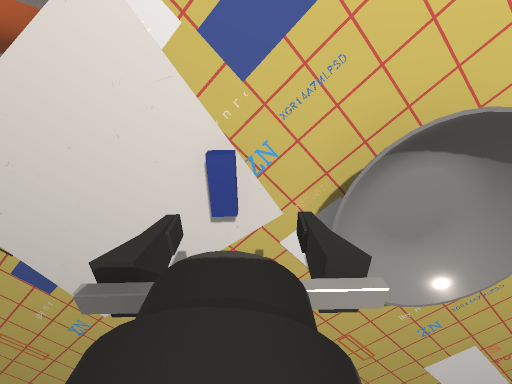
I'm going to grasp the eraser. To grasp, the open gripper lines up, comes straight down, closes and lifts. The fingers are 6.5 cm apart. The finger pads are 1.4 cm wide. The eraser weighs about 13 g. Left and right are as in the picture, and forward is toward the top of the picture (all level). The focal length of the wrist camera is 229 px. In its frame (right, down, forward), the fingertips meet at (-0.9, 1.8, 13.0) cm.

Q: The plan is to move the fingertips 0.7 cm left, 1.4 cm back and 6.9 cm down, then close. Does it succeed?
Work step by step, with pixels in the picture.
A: Open fingertips: (198, 193) and (273, 192)
Their height above the table: 0.9 cm
Way in: clear.
The fingers overlap it by 0.4 cm from their tips.
Width at the pads: 2.3 cm
Once gripped, the pads press on it head-on.
Weight: about 13 g
Center of mass: (223, 184), 0.7 cm horizontally from the middle of where it's gripped
The pads can hold that.
Answer: Yes

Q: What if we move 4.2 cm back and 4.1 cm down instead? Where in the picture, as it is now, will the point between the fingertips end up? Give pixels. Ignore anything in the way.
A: (243, 239)

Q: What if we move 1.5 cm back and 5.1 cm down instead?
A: (243, 204)

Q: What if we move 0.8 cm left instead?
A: (225, 223)

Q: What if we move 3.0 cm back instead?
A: (240, 264)
